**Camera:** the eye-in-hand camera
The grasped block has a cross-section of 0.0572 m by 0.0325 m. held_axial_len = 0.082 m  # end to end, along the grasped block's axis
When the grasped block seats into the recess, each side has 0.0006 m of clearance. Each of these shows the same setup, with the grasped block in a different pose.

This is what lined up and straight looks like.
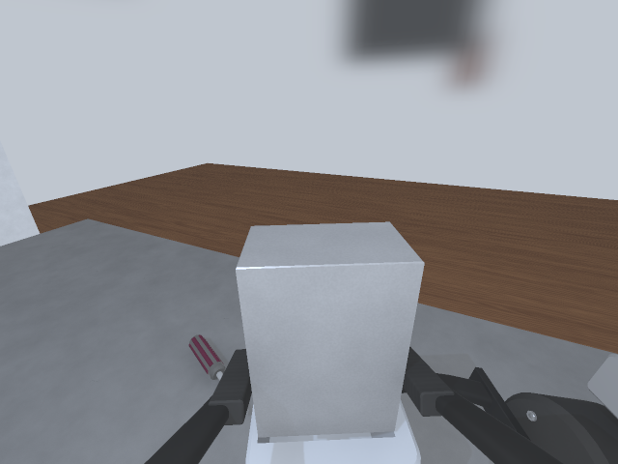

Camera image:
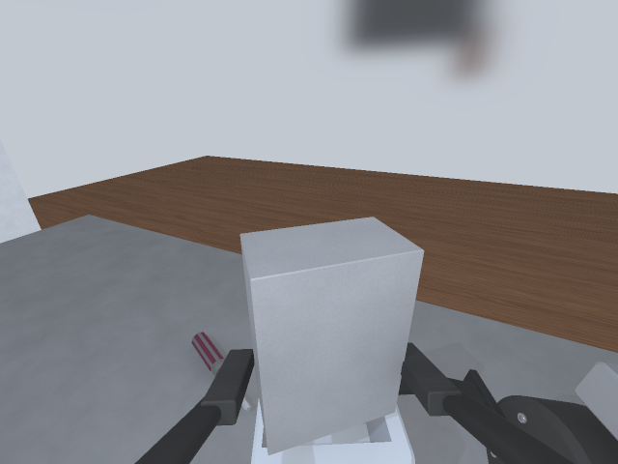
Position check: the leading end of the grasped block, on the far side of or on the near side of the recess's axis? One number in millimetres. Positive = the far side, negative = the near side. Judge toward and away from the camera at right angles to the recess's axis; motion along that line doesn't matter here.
-3.5
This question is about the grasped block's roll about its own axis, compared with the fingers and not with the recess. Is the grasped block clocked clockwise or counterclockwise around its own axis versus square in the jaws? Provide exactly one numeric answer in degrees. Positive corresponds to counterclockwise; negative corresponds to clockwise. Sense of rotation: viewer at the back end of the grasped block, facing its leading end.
15
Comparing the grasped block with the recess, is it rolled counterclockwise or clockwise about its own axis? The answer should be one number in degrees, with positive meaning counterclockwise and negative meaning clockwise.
15
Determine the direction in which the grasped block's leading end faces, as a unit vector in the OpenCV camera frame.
[0.01, 0.92, 0.39]
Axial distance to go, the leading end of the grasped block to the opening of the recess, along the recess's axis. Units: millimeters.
12.0 mm

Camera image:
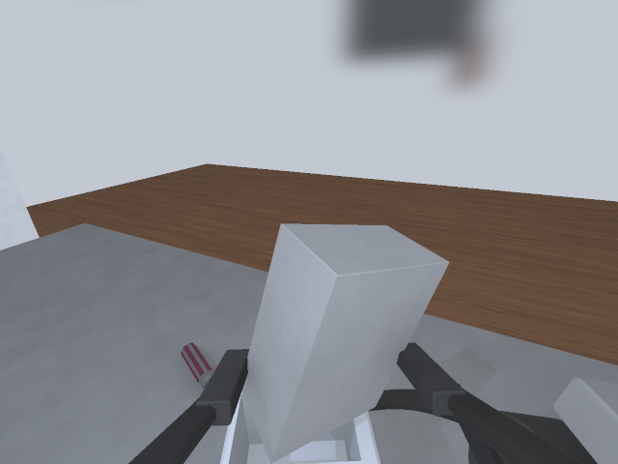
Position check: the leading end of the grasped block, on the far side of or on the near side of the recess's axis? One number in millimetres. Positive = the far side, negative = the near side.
0.3
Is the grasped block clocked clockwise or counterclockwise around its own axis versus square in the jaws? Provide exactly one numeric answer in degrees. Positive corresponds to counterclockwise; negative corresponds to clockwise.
30
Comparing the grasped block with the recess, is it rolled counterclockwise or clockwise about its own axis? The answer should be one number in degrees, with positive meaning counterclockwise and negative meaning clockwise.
30
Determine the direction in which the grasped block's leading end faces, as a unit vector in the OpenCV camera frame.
[-0.25, 0.90, 0.35]
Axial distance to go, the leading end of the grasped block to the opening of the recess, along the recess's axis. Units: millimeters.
17.7 mm

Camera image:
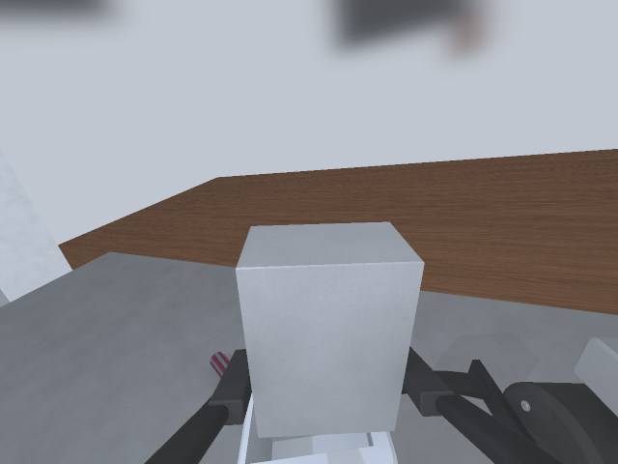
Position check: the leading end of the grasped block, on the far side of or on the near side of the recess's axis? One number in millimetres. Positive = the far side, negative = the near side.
-3.5
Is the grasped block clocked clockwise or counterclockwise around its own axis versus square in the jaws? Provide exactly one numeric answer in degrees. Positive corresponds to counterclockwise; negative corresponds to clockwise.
0
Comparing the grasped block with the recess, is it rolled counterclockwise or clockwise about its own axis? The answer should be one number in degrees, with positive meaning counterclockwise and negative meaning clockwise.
0
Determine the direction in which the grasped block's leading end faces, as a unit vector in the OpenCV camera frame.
[0.02, 0.92, 0.40]
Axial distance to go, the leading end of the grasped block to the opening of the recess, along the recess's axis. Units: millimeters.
14.6 mm

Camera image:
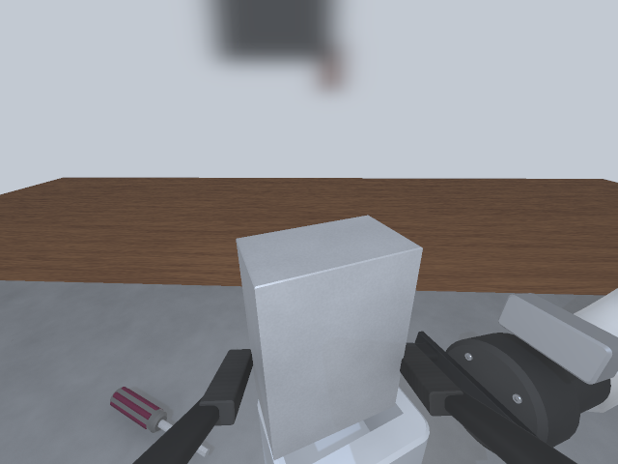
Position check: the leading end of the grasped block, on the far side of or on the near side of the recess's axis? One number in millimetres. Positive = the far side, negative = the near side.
-1.3
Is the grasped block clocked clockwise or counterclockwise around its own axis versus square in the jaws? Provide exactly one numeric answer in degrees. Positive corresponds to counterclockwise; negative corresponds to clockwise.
19
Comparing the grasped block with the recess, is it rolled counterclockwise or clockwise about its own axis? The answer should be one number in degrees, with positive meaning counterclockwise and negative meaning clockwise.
-3
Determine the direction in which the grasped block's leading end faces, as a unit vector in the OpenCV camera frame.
[0.02, 0.91, 0.41]
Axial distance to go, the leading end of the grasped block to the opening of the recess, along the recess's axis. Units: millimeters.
8.4 mm

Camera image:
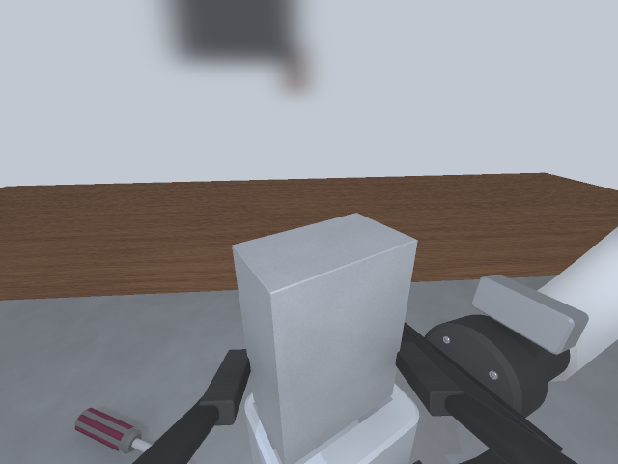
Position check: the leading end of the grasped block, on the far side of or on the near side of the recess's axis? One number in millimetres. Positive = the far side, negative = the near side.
-0.1
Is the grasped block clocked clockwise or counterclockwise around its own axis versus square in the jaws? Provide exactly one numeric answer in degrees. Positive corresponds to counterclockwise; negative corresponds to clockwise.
29
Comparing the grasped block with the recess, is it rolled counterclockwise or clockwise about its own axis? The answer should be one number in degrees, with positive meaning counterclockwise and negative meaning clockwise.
0
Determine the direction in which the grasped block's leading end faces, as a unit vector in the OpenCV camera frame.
[0.02, 0.91, 0.40]
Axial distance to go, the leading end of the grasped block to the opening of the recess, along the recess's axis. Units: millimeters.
3.0 mm

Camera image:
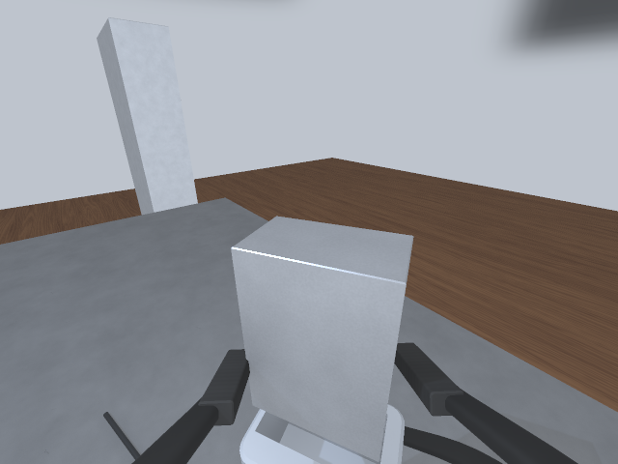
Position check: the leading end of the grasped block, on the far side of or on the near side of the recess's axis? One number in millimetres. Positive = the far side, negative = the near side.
0.0
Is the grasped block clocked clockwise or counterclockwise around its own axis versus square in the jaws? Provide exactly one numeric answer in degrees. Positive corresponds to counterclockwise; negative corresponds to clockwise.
-25
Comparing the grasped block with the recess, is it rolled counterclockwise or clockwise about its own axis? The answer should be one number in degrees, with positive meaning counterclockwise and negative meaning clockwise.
0
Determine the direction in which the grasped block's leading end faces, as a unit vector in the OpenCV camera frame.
[0.02, 0.92, 0.40]
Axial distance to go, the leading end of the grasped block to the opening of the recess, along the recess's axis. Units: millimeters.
18.5 mm

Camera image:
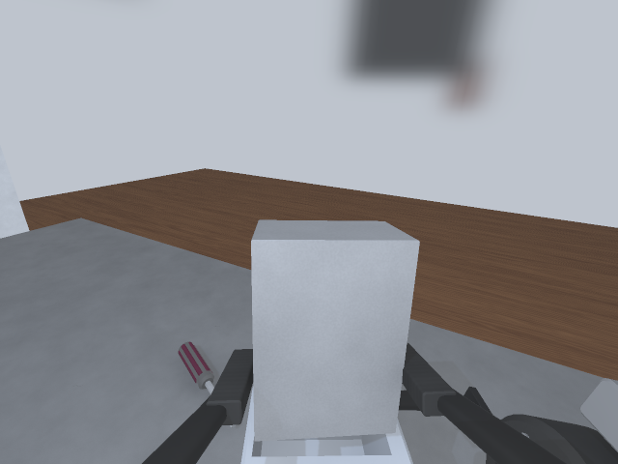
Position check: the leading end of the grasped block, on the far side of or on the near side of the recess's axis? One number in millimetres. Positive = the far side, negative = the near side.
-0.4
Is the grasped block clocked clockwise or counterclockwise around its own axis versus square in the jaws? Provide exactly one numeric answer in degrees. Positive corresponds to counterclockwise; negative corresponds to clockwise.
3
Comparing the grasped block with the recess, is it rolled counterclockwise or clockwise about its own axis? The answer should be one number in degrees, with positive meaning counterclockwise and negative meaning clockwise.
3
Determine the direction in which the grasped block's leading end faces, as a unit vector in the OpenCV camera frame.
[-0.03, 0.97, 0.23]
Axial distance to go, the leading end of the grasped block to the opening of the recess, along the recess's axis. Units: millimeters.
8.6 mm
